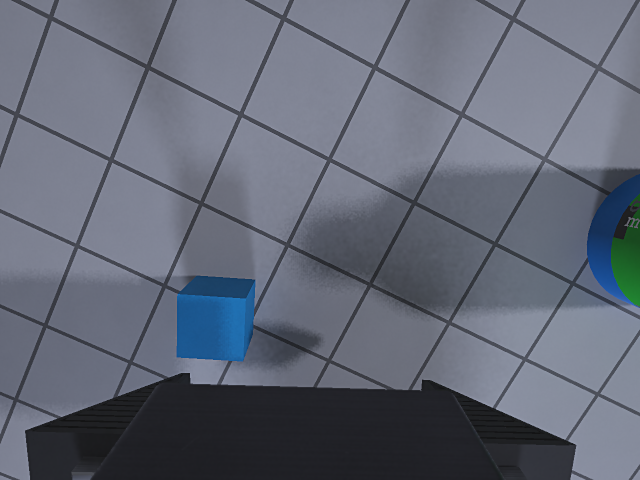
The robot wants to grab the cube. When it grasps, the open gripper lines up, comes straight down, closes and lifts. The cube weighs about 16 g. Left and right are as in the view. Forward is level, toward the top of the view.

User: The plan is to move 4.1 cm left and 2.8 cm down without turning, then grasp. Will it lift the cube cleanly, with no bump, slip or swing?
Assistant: Yes.

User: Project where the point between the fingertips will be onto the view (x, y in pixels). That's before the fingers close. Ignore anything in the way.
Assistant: (210, 347)

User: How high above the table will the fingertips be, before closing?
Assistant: 1.4 cm

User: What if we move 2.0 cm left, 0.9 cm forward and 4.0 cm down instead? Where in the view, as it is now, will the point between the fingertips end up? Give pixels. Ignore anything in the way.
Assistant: (264, 315)

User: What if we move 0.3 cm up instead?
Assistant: (306, 386)

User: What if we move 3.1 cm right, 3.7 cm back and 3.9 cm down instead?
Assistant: (375, 409)

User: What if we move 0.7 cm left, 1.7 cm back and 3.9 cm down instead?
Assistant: (294, 370)

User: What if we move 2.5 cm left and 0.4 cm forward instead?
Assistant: (237, 373)

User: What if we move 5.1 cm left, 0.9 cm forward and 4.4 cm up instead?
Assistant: (98, 443)
